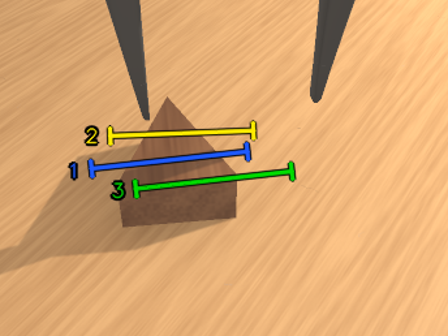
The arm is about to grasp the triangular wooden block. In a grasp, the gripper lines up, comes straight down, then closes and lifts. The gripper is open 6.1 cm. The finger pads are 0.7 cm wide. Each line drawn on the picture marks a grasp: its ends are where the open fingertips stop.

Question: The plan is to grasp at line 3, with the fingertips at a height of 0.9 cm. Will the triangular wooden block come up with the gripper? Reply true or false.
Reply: false
